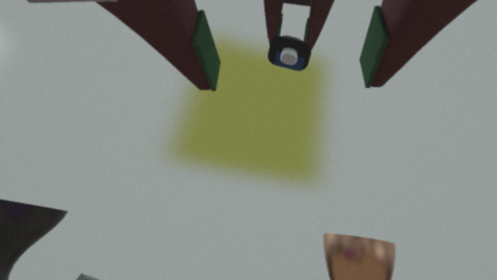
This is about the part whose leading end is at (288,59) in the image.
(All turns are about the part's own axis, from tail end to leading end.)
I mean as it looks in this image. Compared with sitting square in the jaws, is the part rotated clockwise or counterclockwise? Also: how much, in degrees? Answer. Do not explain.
Clockwise, 5.5°

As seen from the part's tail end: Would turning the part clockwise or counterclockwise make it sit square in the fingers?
Clockwise
